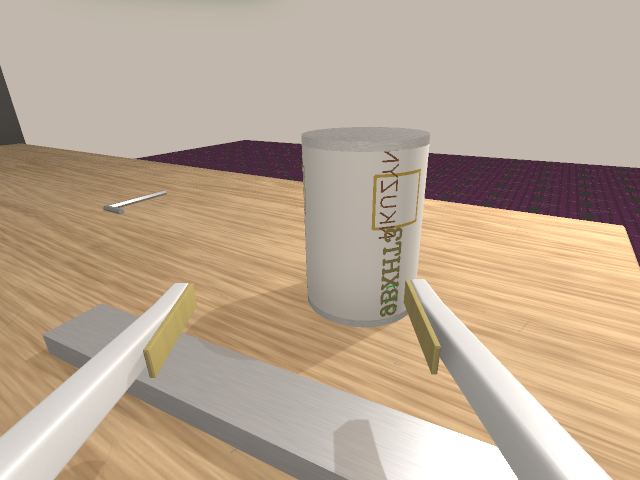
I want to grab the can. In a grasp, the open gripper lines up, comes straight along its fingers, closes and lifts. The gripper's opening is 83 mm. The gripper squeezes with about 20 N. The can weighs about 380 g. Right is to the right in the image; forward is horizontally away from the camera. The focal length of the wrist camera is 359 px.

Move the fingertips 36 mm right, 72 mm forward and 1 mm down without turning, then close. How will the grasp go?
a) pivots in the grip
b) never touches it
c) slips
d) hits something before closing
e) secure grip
c

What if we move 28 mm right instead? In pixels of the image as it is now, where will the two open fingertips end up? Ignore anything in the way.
(265, 293) and (474, 289)
